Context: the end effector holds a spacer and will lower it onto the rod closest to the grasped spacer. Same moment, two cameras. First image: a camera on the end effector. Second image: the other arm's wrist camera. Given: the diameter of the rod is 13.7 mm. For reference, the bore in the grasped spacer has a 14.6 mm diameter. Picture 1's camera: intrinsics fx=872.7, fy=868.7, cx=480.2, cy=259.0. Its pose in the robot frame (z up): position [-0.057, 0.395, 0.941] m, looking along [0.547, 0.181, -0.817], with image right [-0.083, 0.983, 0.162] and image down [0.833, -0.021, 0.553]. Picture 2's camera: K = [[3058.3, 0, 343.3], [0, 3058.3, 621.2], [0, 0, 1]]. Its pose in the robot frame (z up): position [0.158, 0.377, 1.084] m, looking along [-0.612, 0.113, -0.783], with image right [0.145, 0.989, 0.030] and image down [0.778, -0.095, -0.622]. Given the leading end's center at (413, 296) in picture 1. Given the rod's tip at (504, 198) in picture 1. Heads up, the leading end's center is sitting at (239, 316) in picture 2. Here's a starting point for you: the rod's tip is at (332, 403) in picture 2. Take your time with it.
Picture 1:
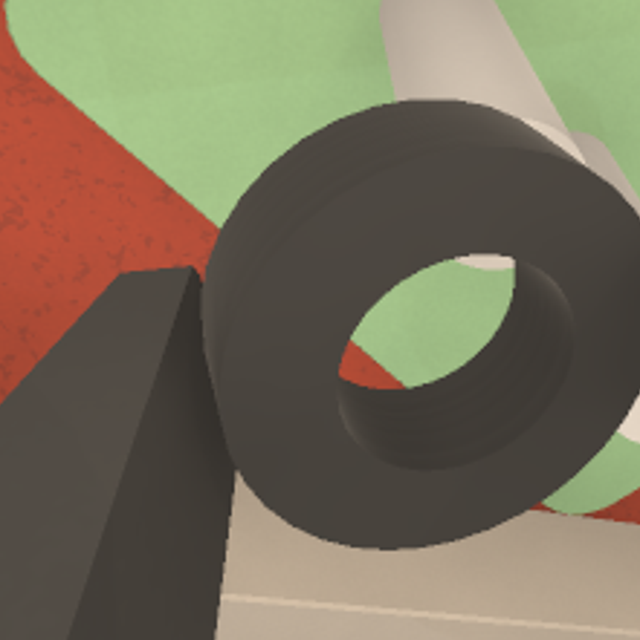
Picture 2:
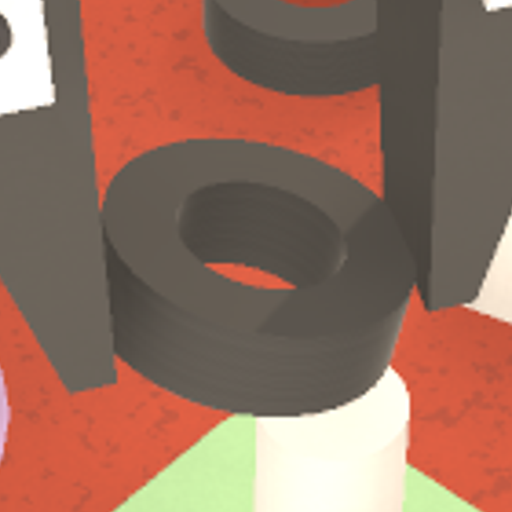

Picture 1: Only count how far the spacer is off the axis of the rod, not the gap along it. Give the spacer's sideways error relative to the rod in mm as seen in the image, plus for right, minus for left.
-8.2 mm
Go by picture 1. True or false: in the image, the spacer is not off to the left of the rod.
False
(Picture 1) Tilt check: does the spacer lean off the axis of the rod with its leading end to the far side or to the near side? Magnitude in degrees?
Far side, 3°
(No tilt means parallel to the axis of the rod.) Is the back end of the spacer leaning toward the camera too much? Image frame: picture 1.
Yes
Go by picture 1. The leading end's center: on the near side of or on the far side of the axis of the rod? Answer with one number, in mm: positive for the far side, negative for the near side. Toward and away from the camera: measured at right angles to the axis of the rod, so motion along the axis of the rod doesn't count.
-2.1
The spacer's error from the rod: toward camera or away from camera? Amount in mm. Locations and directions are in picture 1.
Toward camera, 2.1 mm.
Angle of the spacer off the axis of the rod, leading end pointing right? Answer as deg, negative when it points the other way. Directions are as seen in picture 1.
-14
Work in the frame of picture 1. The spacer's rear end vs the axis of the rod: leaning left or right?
Right
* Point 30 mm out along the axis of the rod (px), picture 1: (614, 490)
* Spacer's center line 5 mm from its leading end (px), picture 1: (439, 334)
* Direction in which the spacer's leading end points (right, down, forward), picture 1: [-0.38, -0.44, 0.81]
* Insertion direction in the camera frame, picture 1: [-0.16, -0.55, 0.82]
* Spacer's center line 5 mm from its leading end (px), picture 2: (251, 270)
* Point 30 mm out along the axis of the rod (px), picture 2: (342, 153)
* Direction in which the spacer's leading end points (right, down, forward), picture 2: [-0.23, 0.71, 0.67]
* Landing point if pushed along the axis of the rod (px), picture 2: (239, 413)
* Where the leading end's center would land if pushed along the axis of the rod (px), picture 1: (397, 202)
